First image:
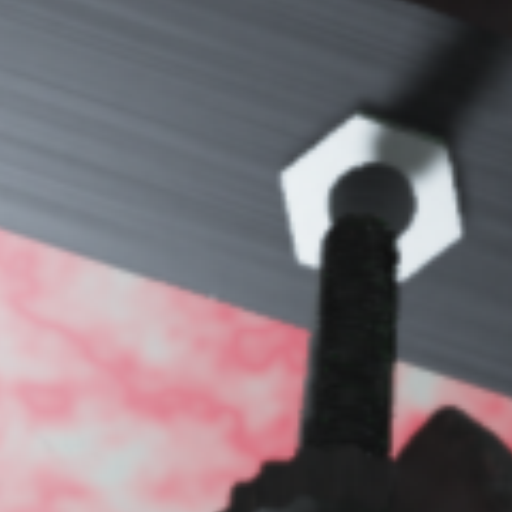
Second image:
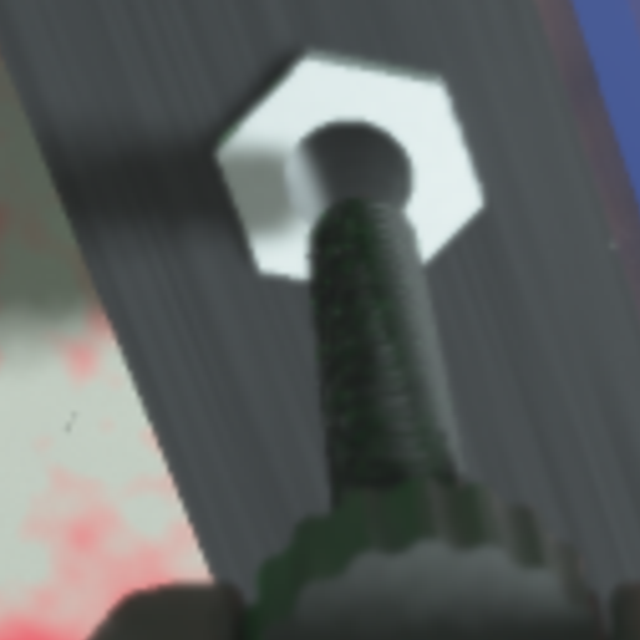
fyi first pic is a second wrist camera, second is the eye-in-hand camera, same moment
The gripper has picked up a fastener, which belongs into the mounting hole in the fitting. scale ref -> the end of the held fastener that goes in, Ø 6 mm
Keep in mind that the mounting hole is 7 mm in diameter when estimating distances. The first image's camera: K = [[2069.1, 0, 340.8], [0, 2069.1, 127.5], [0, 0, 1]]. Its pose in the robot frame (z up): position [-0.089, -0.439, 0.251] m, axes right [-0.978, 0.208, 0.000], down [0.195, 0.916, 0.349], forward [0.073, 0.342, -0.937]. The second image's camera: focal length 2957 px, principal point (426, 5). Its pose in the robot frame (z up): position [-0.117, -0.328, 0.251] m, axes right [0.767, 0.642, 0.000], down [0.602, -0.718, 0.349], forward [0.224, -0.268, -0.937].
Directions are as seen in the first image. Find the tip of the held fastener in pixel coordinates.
(360, 246)

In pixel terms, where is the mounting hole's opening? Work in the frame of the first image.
(371, 204)

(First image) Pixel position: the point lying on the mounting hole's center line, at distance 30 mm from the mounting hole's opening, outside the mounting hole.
(378, 389)

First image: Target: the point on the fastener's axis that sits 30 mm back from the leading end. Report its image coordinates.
(341, 481)

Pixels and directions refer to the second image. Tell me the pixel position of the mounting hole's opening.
(349, 179)

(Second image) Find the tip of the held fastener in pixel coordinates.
(361, 246)

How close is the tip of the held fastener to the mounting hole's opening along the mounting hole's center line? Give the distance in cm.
0.7 cm

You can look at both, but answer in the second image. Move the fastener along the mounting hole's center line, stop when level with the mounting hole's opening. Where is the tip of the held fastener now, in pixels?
(364, 188)

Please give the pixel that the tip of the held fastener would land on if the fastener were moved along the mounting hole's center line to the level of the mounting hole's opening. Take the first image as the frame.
(359, 208)

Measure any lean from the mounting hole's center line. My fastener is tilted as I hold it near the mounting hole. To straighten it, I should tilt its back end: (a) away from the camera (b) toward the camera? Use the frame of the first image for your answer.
b

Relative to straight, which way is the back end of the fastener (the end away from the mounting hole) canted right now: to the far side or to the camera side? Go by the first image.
Far side

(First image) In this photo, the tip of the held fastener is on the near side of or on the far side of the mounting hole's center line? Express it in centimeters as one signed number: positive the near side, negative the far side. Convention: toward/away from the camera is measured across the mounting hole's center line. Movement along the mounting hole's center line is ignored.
0.0

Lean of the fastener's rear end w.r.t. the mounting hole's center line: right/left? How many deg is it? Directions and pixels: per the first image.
Left, 3 degrees

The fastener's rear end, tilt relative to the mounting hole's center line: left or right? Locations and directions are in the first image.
Left

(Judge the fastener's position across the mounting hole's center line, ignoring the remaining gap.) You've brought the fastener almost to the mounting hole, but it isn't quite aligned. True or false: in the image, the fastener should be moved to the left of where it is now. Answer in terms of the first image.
False

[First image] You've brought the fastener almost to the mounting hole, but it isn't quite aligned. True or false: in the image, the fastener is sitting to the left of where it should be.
True

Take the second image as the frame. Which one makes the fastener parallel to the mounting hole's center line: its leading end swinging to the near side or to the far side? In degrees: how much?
Near side, 1 degree

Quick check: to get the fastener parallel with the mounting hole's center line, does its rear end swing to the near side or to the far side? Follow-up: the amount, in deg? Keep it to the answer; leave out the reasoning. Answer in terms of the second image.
Far side, 1 degree

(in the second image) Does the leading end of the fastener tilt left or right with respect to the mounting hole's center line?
Left

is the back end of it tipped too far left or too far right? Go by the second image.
right
